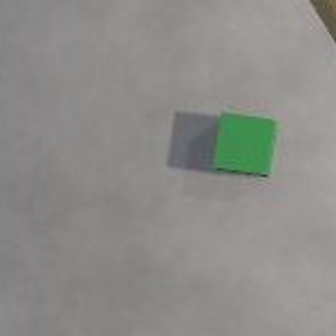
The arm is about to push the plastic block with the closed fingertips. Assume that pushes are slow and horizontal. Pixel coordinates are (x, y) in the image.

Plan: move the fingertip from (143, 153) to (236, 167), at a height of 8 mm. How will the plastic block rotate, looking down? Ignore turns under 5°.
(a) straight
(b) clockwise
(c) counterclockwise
c
